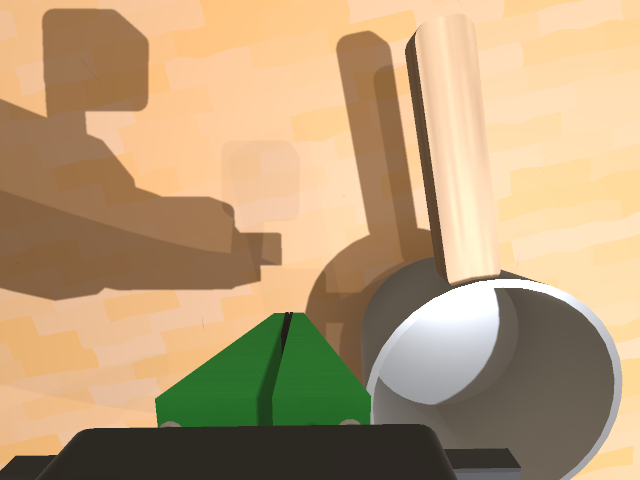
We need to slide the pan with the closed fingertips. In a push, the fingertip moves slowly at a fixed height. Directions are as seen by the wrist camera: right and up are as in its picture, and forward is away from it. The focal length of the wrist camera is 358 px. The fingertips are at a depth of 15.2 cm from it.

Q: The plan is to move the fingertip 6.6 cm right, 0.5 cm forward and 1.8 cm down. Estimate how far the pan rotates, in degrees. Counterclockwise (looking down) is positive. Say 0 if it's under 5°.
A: 0
